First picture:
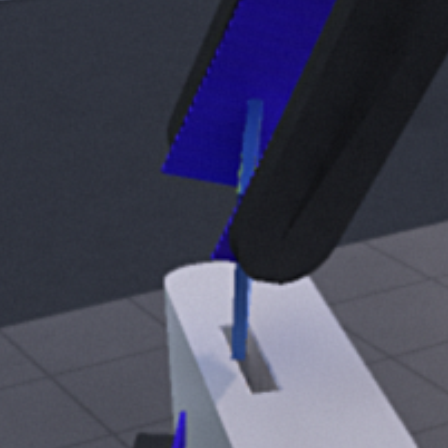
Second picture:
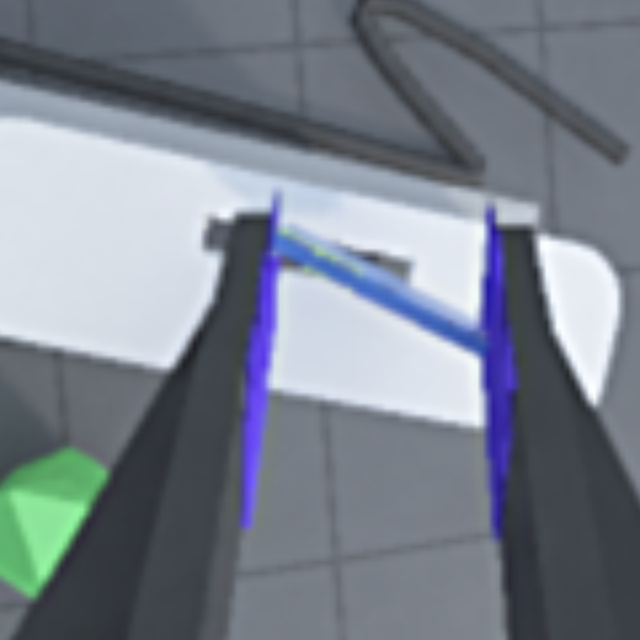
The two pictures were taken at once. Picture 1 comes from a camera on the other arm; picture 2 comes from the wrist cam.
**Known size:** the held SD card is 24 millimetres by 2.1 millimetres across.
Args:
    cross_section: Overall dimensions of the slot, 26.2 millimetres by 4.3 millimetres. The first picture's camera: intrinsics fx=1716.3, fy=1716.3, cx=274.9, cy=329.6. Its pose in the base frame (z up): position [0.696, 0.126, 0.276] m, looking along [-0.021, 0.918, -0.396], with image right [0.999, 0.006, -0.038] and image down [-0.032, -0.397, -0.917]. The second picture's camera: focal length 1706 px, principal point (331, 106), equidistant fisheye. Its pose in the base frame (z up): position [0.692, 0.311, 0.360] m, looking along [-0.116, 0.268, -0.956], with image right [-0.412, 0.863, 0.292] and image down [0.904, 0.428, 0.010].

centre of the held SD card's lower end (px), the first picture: (243, 310)
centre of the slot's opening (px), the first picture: (249, 356)
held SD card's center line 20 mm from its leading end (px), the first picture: (247, 209)
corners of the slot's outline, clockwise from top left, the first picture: (220, 326), (246, 323), (280, 389), (252, 392)
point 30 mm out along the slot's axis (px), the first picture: (240, 172)
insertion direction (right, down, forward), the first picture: [0.04, 0.92, 0.40]
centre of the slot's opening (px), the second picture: (308, 255)
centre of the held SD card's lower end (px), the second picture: (376, 277)
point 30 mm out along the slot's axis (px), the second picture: (391, 282)
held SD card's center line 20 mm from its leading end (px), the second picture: (378, 287)
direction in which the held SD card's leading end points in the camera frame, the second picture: [0.02, 0.04, 1.00]
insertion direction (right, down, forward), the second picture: [-0.29, -0.01, 0.96]
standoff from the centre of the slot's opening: 4.8 mm
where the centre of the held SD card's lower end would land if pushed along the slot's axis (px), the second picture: (364, 272)
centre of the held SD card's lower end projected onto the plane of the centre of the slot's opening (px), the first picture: (244, 338)

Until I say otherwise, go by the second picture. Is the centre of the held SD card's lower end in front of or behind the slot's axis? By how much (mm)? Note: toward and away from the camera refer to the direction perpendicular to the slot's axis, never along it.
7.3 mm behind

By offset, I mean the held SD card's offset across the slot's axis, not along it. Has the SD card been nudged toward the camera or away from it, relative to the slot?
Away from it

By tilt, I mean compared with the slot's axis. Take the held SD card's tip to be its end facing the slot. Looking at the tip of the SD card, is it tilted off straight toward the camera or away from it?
Away

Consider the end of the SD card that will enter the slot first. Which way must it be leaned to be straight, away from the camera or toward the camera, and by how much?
Toward the camera, 18°

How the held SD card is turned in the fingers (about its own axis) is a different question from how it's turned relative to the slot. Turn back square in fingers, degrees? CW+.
-25°

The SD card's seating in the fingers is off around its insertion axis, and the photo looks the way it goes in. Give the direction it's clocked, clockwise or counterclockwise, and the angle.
clockwise, 25°

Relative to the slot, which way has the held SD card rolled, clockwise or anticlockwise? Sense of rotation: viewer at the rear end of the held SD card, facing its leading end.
clockwise

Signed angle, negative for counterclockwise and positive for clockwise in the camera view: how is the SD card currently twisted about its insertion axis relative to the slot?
15°

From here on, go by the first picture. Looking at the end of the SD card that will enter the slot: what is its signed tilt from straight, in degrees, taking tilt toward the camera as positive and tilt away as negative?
-18°

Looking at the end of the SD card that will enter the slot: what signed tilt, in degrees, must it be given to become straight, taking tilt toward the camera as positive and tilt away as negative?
18°
